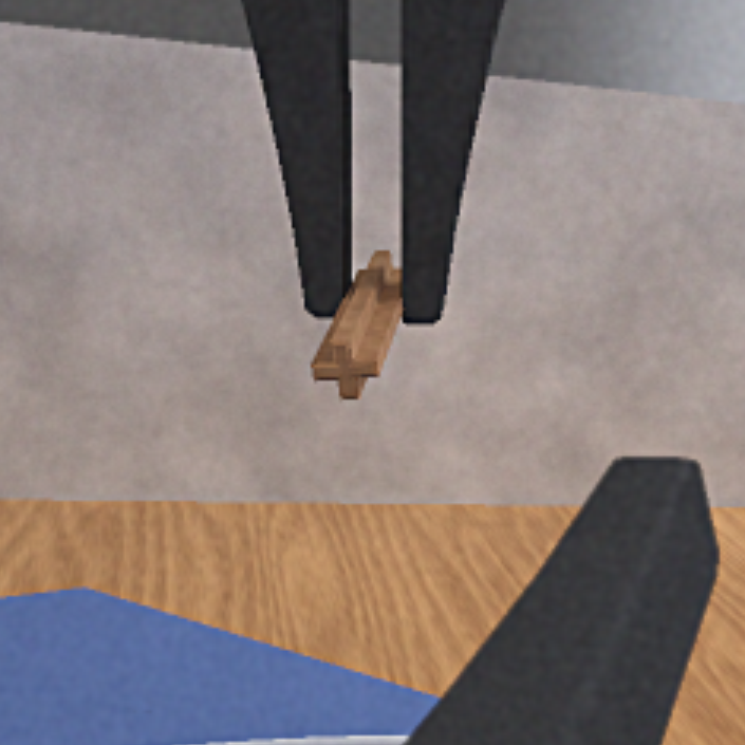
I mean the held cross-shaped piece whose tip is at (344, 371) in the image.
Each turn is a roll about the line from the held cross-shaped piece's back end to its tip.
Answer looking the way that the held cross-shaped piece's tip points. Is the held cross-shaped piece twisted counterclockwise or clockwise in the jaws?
Clockwise
